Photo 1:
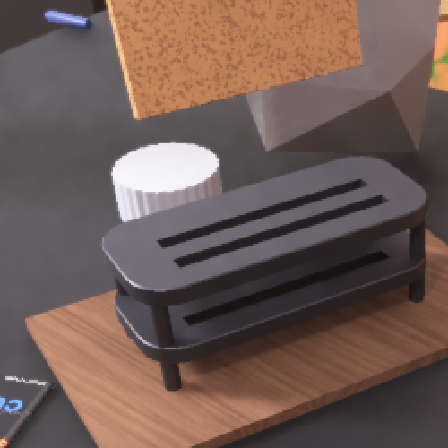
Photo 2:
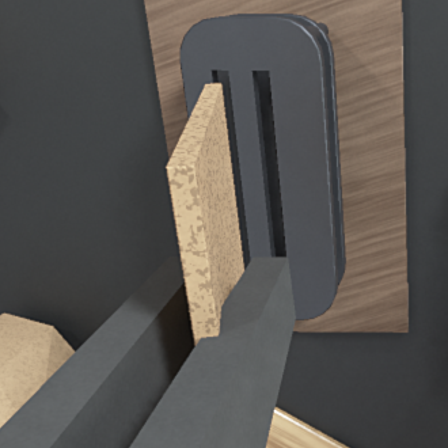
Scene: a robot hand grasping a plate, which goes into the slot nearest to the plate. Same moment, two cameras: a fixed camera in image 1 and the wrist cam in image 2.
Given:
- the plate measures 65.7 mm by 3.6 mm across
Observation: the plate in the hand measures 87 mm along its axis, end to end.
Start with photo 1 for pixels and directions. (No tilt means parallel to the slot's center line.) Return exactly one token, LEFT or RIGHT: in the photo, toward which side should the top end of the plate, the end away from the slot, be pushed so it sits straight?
RIGHT

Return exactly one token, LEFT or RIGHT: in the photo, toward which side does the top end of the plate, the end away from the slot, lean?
LEFT

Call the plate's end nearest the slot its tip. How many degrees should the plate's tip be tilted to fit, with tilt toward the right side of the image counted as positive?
-5°

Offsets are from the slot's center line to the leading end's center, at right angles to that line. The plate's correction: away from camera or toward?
Away from the camera.

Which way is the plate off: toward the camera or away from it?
Toward the camera, 2.7 mm.

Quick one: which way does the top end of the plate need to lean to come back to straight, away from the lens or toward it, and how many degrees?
Toward the lens, 13°

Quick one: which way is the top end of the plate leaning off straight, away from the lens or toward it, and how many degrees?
Away from the lens, 13°
